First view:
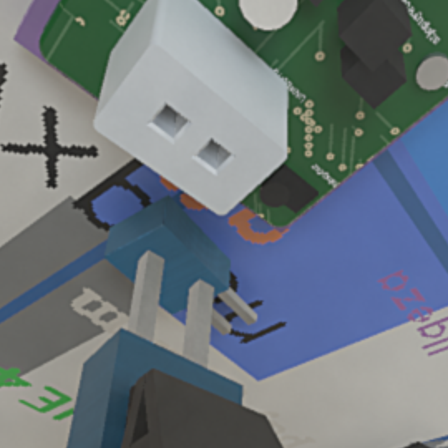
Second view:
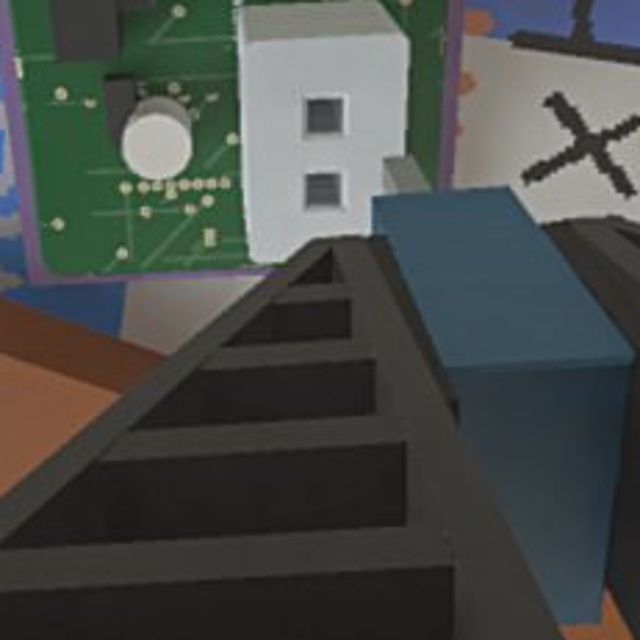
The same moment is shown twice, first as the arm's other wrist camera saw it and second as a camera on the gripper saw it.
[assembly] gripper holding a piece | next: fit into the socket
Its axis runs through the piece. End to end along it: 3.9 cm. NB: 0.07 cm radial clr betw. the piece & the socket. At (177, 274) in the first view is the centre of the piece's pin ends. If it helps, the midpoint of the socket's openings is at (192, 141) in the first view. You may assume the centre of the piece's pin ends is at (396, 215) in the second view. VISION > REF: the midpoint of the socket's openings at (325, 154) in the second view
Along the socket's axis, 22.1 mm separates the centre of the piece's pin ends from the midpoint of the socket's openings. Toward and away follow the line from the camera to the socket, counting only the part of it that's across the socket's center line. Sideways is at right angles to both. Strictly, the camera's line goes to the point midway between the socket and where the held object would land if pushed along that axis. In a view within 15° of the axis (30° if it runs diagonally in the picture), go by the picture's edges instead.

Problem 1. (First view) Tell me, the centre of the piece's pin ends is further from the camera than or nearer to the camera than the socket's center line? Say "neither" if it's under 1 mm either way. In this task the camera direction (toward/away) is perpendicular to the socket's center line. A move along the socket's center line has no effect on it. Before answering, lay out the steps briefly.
The first view: leading end at (177, 274), socket at (192, 141)
The second view: leading end at (396, 215), socket at (325, 154)
Let g be the gap along the axis, d the offset away from the first view's camera, and s the offset to the right in the first view
s ≈ 0.2 mm
In the first view it looks 16.4 mm out along the axis: 0.6 g + 0.8 d = 16.4
In the second view it looks 4.0 mm across the axis (right is positive): 0.98 d - 0.22 s = 4.0
Solving: g = 21.8 mm, d = 4.1 mm
Answer: further
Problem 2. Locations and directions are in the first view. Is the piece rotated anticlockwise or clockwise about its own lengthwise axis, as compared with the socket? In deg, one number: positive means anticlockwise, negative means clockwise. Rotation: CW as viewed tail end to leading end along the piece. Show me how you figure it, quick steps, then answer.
Across its leading end, its midline runs from (143, 255) to (208, 291)
Matched to the socket, that would run from (144, 254) to (208, 292)
So it's rolled about 2° anticlockwise
Answer: +2
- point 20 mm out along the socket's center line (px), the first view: (180, 240)
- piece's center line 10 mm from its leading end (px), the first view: (170, 333)
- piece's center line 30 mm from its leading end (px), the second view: (485, 413)
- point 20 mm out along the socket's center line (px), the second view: (351, 231)
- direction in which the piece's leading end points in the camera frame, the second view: [0.01, -0.46, 0.89]
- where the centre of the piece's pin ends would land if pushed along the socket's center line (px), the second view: (359, 132)
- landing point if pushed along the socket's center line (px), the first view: (190, 164)
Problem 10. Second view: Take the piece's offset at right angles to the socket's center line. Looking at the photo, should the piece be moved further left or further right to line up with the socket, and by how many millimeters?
Further left, 4.0 mm
